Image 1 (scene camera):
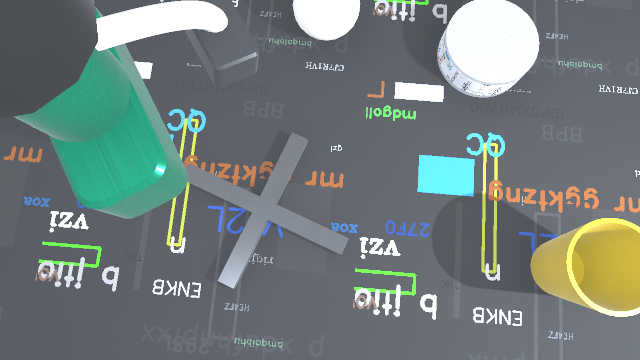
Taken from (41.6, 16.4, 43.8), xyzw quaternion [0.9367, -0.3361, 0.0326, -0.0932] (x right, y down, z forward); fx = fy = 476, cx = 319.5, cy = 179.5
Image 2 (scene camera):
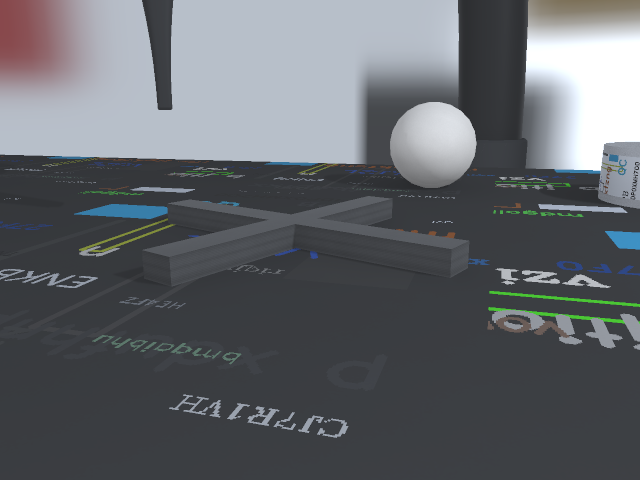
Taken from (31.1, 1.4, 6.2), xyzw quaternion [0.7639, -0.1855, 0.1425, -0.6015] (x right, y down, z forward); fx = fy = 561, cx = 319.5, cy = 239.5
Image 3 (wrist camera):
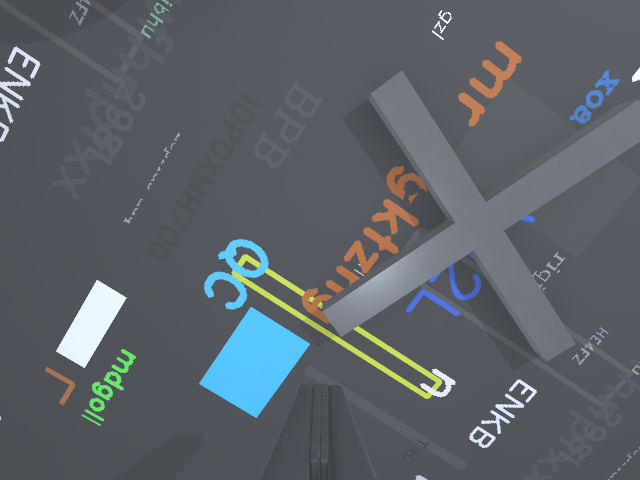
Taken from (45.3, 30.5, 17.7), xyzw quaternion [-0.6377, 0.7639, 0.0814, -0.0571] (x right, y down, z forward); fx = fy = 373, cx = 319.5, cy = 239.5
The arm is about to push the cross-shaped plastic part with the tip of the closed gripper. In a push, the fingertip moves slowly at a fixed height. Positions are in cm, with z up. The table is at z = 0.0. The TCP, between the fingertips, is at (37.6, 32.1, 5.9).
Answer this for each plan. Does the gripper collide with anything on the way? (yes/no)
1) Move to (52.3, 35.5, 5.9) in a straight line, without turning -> no
